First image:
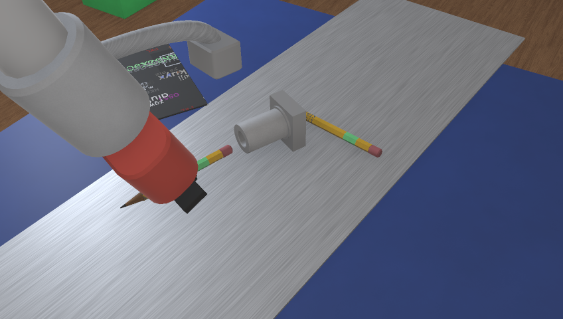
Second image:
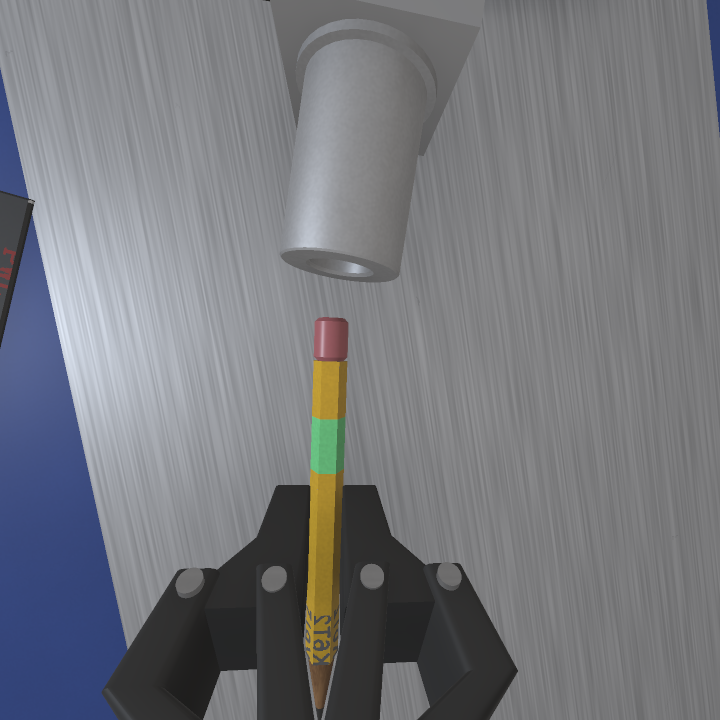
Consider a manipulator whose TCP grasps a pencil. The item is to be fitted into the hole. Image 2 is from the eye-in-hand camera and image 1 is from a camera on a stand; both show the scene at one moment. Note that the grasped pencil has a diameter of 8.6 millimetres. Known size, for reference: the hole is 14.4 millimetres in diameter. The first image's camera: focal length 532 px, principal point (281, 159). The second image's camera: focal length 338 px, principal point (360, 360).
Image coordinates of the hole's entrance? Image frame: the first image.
(241, 139)

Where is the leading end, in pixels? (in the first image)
(230, 148)

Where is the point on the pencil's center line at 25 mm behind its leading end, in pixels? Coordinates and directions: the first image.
(206, 161)

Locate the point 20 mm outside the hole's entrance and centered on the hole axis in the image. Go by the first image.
(221, 147)

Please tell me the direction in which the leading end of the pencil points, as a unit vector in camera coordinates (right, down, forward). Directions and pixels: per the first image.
[0.77, -0.45, 0.45]

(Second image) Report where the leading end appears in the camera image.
(331, 318)

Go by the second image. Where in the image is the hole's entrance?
(339, 268)

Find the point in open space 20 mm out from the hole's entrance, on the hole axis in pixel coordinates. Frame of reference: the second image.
(327, 353)

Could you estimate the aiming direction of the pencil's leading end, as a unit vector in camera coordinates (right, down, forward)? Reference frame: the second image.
[0.03, -1.00, -0.05]

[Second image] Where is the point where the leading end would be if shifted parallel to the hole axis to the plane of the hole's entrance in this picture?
(338, 273)

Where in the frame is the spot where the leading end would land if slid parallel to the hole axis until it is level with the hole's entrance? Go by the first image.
(241, 143)

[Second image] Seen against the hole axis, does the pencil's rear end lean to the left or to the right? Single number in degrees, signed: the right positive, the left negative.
7

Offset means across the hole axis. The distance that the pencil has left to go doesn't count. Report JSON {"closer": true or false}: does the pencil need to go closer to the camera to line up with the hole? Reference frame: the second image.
{"closer": true}

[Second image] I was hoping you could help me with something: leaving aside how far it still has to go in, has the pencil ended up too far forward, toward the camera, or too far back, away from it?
back
